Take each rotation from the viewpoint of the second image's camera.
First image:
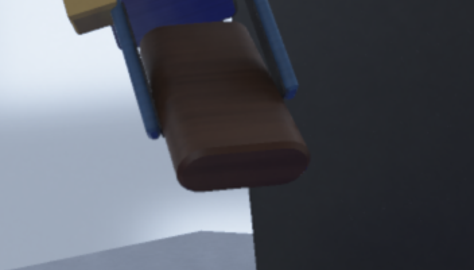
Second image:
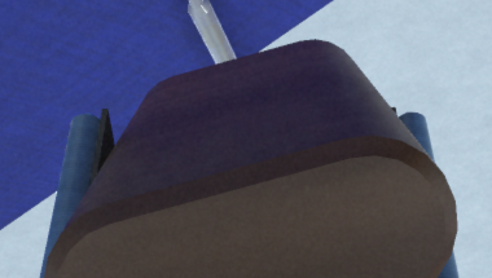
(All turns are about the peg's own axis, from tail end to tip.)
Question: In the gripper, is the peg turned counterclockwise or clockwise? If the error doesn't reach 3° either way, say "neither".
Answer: counterclockwise
